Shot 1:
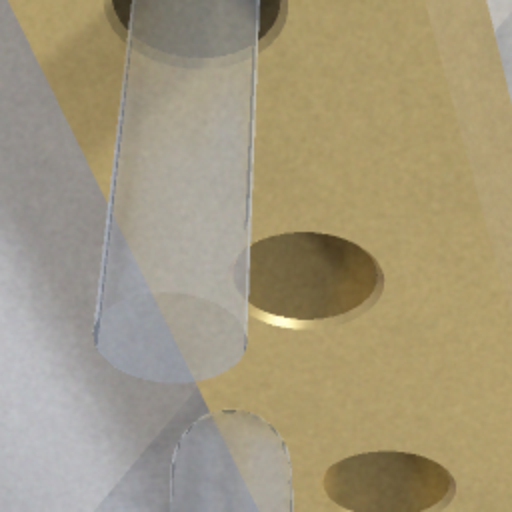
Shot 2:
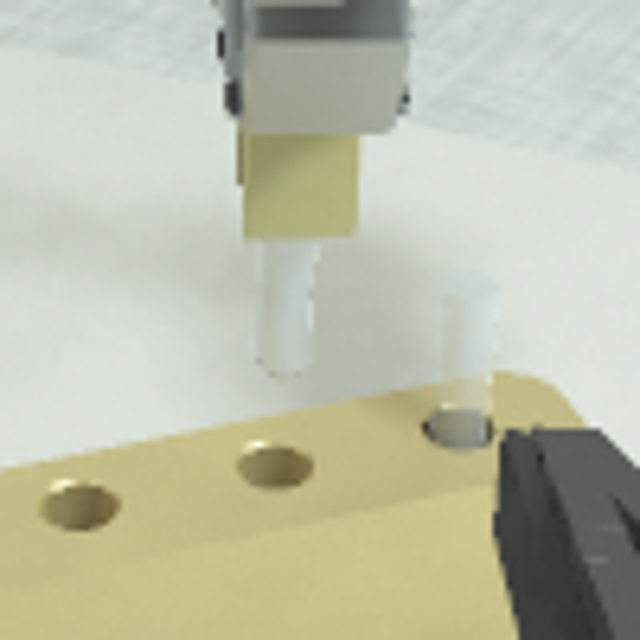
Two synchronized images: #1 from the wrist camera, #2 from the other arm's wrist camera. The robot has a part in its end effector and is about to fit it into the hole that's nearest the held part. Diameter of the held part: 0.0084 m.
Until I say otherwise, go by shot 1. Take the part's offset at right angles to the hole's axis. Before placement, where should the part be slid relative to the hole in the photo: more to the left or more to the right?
It should be slid more to the right.

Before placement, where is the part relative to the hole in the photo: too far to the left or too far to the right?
It's too far to the left.

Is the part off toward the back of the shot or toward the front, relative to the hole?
Toward the front

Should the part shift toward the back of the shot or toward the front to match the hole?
Toward the back

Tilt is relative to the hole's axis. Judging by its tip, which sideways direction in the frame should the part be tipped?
Right

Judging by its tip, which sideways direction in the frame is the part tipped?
Left

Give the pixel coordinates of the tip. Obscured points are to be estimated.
[231, 419]

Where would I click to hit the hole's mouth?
[305, 282]

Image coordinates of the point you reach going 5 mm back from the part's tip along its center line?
[231, 483]

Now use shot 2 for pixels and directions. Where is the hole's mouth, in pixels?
[274, 464]

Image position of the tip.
[281, 374]

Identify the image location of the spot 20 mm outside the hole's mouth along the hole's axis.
[277, 355]

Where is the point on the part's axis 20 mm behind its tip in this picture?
[285, 263]

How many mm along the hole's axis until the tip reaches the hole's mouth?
13.0 mm

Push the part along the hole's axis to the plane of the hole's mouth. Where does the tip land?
[279, 443]

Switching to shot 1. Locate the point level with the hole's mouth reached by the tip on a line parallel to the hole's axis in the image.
[237, 270]
